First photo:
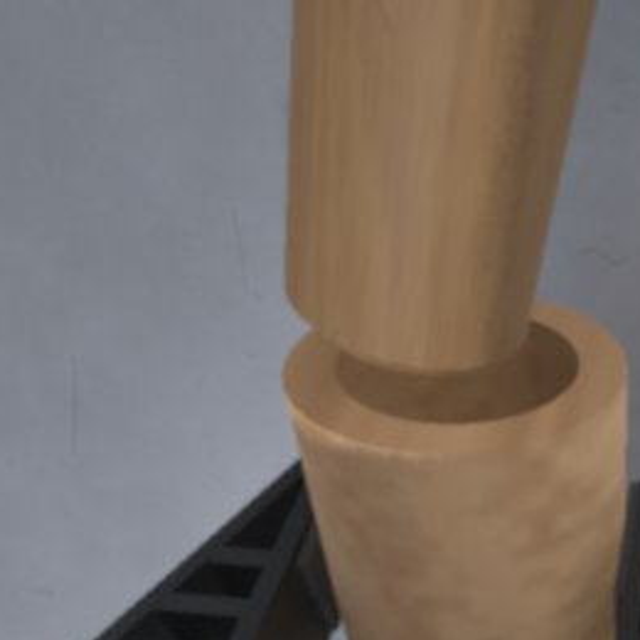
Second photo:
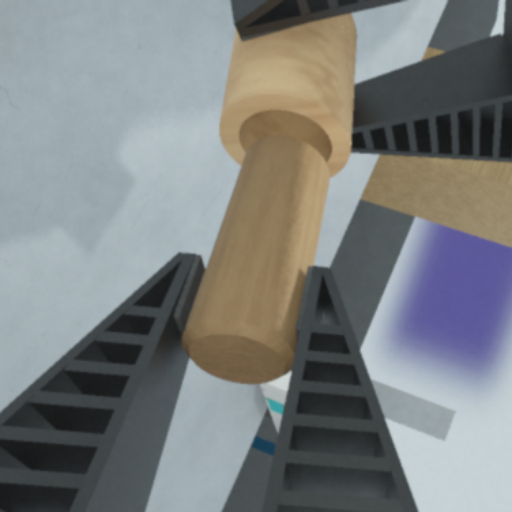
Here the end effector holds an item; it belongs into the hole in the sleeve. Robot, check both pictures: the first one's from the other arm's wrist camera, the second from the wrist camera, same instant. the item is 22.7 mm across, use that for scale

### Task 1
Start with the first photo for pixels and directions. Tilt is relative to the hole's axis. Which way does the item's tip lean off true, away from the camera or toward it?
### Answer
Away

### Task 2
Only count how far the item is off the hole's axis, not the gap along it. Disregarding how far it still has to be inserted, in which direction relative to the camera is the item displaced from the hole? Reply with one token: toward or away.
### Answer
away

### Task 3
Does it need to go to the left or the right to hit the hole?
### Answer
right

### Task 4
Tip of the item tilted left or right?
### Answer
Left

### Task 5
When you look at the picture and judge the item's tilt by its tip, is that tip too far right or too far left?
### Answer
The tip is too far left.

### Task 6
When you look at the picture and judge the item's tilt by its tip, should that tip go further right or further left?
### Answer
The tip should go further right.
